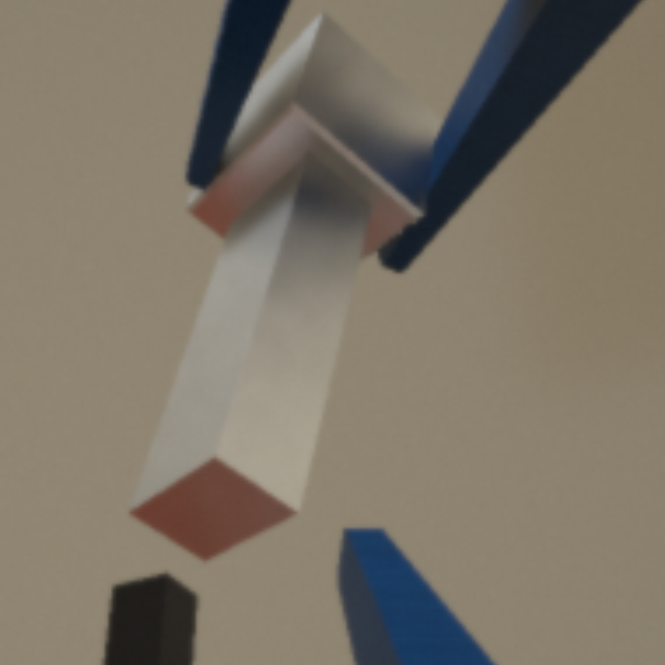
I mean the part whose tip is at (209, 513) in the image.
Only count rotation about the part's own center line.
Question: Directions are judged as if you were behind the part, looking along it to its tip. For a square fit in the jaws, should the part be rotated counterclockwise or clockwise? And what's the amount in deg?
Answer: Clockwise, 15 deg
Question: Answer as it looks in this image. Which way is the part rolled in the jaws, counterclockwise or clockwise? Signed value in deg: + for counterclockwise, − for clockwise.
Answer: -15
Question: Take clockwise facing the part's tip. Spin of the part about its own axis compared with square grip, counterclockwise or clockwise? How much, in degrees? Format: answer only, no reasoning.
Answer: Clockwise, 15 deg
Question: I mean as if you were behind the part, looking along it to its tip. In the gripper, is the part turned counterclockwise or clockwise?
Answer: Counterclockwise
